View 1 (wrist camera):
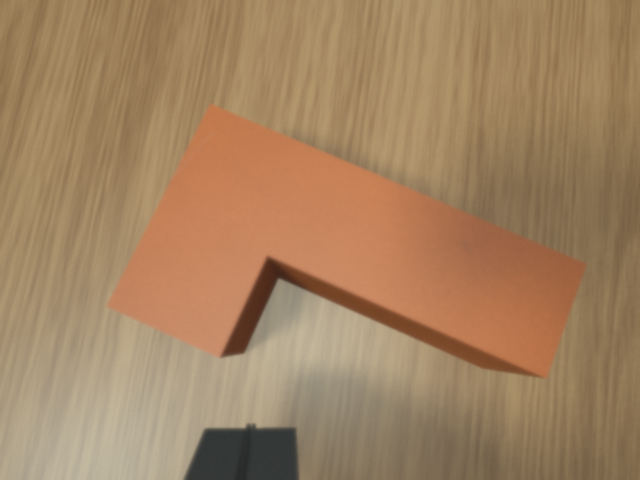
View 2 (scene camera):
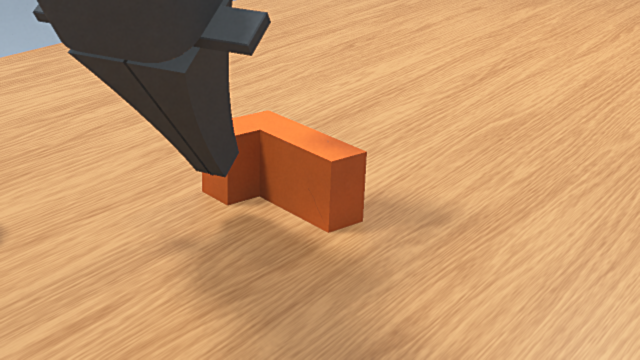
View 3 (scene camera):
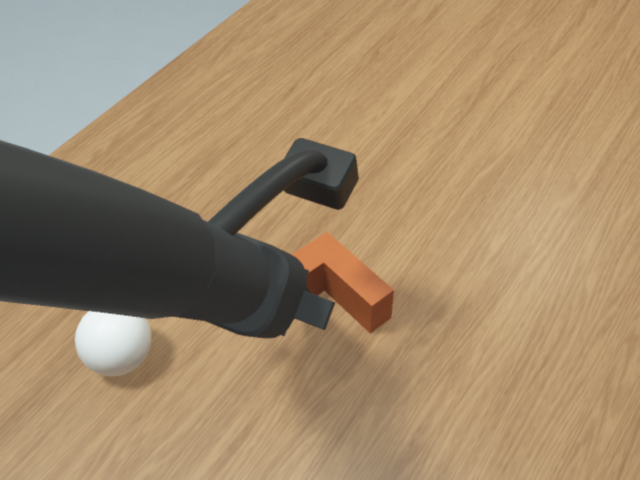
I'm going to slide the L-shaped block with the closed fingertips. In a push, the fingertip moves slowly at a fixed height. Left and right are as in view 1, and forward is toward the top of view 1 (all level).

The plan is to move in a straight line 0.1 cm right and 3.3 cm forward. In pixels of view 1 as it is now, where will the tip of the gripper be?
(260, 267)

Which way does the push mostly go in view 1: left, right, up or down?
up

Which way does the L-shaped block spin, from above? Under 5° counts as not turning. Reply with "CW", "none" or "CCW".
CW

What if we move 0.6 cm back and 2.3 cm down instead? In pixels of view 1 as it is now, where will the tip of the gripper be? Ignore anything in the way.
(263, 462)

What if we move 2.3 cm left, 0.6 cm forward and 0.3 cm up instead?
(118, 422)
